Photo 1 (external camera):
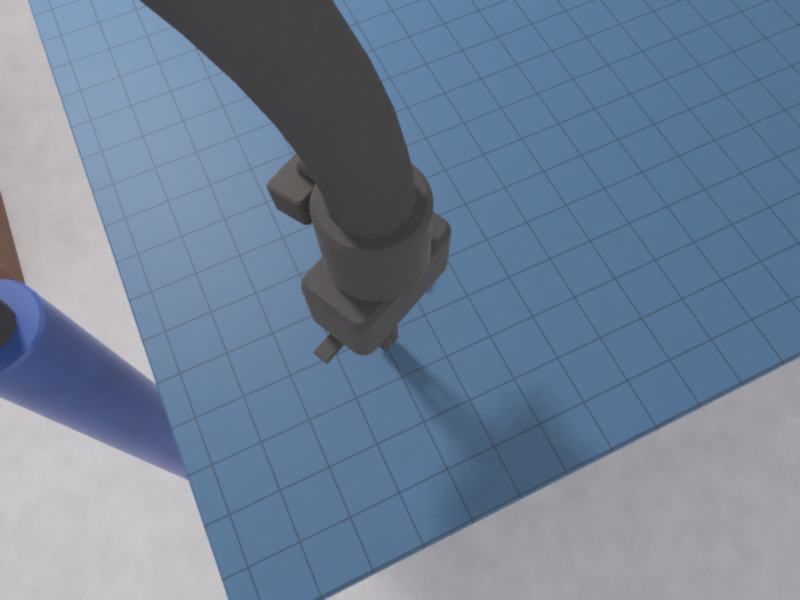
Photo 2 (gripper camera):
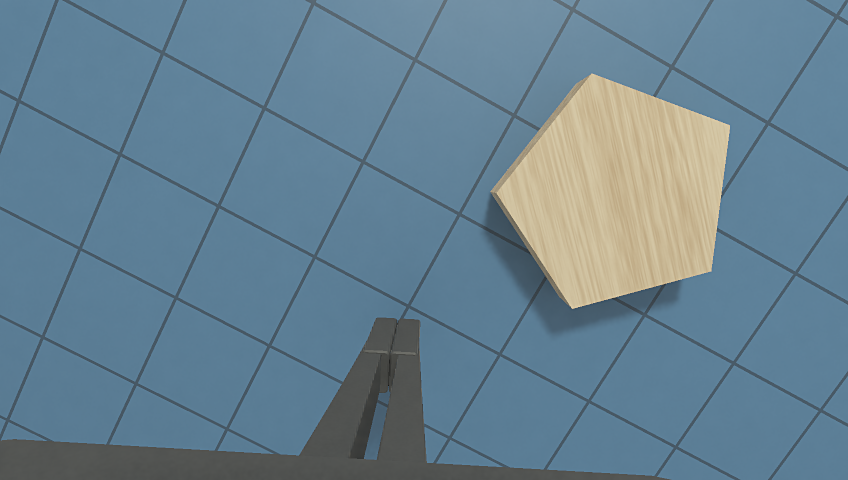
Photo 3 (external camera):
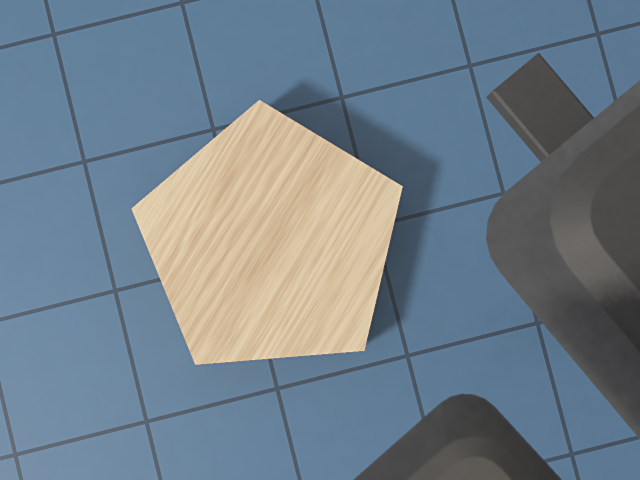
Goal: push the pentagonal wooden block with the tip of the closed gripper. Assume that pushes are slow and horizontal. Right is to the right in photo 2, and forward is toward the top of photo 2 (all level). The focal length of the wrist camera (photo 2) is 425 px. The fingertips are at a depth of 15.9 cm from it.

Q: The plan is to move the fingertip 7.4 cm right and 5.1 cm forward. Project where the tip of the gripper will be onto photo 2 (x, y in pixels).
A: [606, 198]

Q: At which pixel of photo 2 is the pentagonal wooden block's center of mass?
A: [610, 196]

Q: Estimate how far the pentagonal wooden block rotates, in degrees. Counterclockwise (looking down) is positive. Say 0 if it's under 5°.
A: 0
